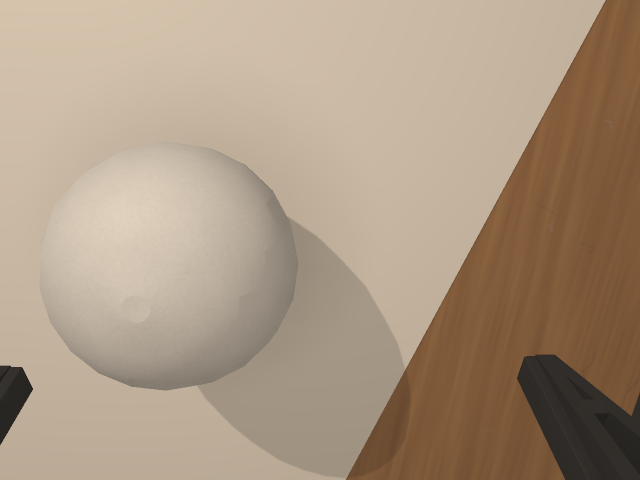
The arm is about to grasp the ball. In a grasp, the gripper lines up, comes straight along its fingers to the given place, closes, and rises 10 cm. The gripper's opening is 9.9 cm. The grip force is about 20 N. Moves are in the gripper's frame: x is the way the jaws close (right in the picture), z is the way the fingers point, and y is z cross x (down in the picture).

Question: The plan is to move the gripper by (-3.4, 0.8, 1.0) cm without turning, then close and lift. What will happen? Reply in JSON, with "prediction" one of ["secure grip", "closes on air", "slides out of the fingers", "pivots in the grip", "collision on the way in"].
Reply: {"prediction": "closes on air"}
